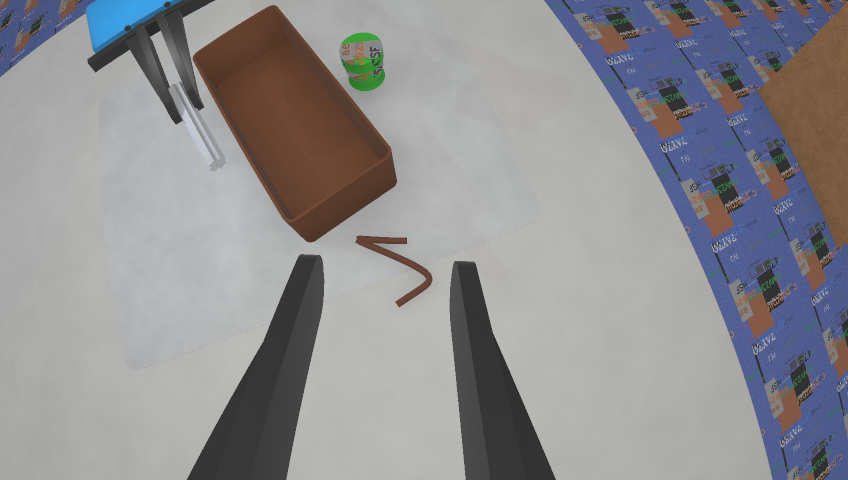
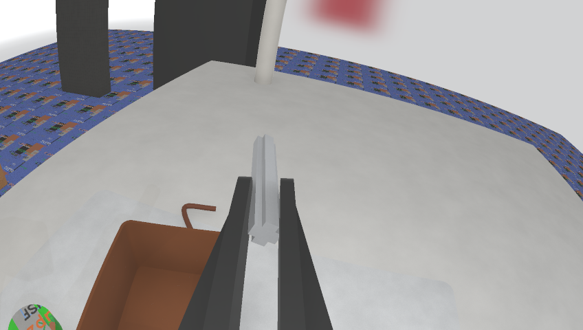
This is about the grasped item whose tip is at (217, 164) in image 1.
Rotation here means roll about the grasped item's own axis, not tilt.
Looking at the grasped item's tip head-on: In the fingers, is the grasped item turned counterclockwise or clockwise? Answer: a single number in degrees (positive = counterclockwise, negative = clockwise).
28

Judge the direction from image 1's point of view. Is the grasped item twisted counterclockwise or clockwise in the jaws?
counterclockwise

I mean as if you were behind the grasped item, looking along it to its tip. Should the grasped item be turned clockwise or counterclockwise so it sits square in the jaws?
counterclockwise

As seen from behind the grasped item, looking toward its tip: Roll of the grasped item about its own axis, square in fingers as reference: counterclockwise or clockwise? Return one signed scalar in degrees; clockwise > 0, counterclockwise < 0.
28
